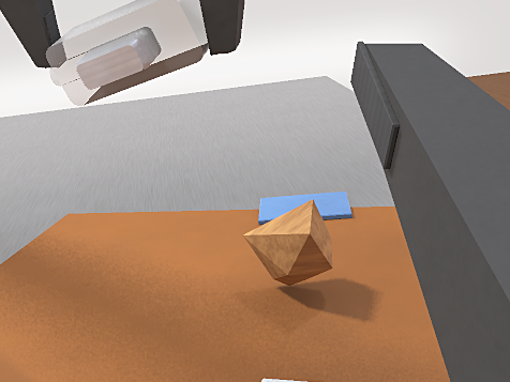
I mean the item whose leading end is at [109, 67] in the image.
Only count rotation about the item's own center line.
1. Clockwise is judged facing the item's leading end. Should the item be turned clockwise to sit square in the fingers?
Yes
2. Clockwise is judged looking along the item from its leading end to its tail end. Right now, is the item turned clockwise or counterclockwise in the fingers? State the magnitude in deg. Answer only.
Counterclockwise, 16 degrees
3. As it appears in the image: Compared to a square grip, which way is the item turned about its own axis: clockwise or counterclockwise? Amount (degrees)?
Counterclockwise, 16 degrees
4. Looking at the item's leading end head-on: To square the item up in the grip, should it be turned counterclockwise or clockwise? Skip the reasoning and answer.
Clockwise
